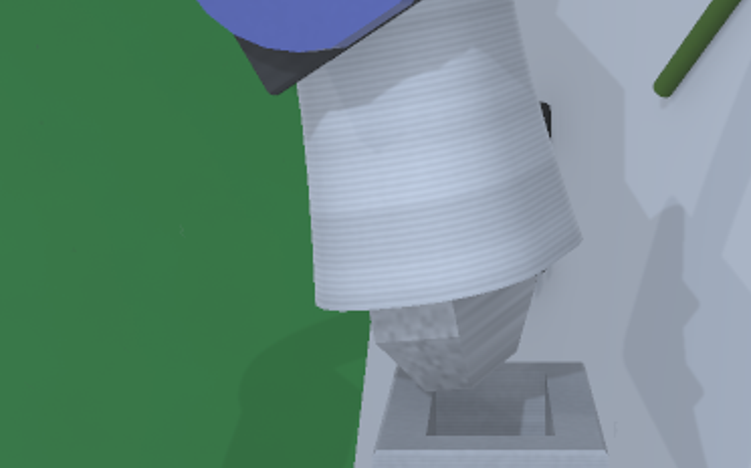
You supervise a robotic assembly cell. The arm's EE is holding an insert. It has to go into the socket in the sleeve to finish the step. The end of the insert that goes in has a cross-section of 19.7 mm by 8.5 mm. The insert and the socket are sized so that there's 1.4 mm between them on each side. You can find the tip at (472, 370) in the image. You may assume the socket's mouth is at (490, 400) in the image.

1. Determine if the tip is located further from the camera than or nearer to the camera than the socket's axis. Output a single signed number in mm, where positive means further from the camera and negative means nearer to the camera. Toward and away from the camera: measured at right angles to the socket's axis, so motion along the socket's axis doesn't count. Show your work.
Tip at (472, 370), socket at (490, 400)
Gap along the axis ≈ 2.2 mm
Pushed straight in, it lands at (472, 392)
Its miss has a component of 7.7 px further from the camera
Scale that way ≈ 2.81 px/mm
Offset = 7.7 / 2.81 = 2.7 mm
Answer: 2.7
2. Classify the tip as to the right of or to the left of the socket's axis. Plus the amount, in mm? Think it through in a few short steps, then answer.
Tip at (472, 370), socket at (490, 400)
Gap along the axis ≈ 2.2 mm
Pushed straight in, it lands at (472, 392)
Its miss has a component of 18.1 px to the left
Scale that way ≈ 10.39 px/mm
Offset = 18.1 / 10.39 = 1.7 mm
Answer: Left, 1.7 mm
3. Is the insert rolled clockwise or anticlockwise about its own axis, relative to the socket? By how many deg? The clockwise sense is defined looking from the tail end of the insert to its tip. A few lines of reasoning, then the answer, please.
Across its tip, its midline runs from (449, 372) to (495, 369)
Matched to the socket, that would run from (447, 375) to (497, 366)
So it's rolled about 23° clockwise
Answer: Clockwise, 23°
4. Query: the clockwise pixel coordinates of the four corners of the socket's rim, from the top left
(435, 370), (545, 370), (555, 435), (426, 435)
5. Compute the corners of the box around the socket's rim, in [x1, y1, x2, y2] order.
[426, 370, 555, 435]
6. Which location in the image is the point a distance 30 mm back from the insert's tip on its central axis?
(413, 66)
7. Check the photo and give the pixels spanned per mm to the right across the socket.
10.5
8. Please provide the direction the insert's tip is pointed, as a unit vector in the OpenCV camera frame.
[0.18, 0.97, 0.13]
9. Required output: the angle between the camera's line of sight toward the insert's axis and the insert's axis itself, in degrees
75°
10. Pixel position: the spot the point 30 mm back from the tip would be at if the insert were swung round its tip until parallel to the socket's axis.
(471, 60)
